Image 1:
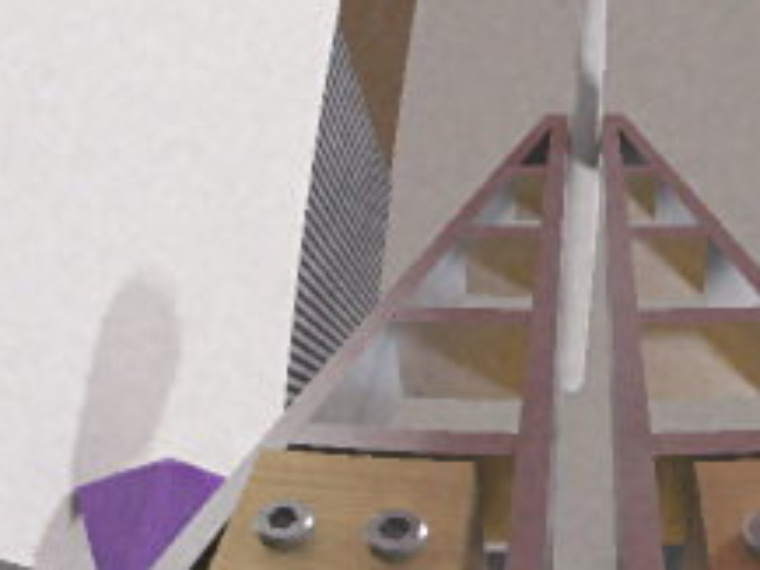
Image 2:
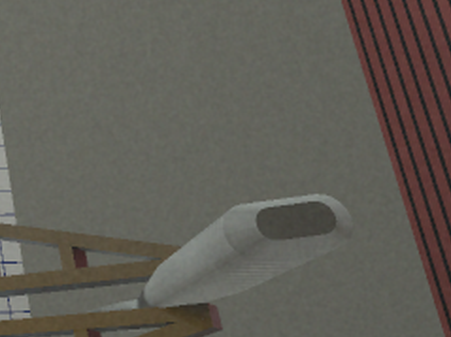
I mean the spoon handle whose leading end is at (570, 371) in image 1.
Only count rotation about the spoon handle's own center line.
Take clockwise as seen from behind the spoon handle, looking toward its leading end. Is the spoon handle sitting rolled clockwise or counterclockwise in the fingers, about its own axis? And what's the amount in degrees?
clockwise, 4.8°
